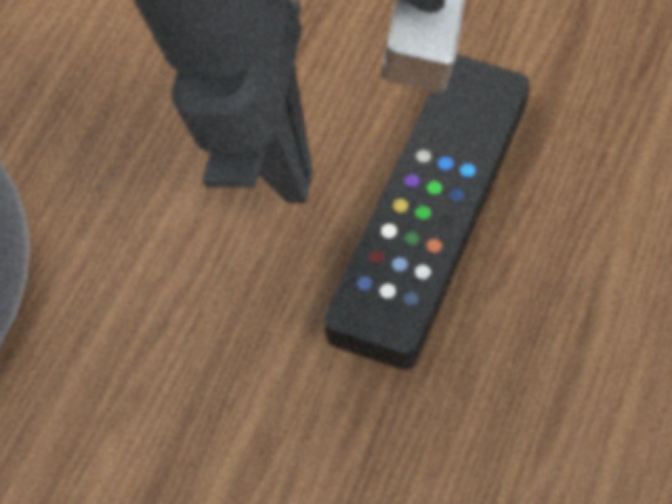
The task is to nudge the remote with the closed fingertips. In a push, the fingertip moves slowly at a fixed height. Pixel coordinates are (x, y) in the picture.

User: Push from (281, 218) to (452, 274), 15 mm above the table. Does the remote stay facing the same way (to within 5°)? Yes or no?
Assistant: No
